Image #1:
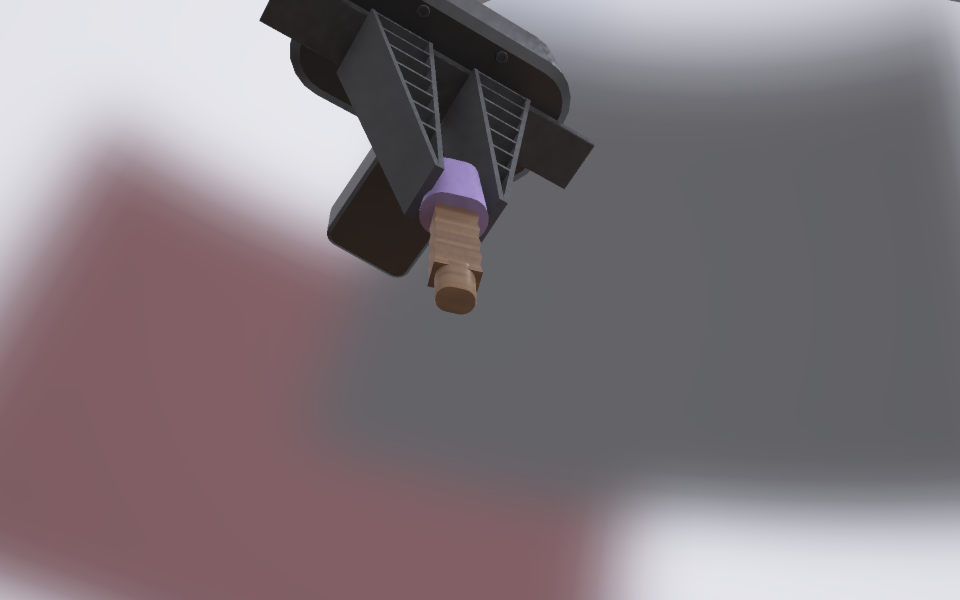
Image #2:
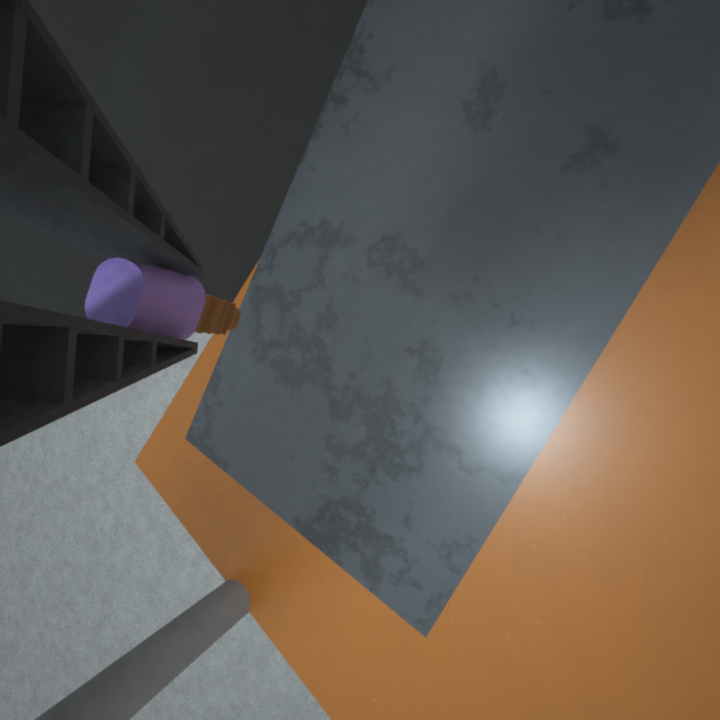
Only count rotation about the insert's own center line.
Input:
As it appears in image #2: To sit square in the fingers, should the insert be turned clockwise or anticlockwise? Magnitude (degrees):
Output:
anticlockwise, 17°
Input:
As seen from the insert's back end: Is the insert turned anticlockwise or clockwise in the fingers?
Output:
clockwise
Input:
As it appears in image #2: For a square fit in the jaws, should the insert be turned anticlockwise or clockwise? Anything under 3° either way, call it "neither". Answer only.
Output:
anticlockwise
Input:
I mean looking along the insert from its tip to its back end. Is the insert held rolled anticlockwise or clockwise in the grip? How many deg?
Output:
anticlockwise, 17°
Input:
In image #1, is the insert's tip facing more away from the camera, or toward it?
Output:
toward
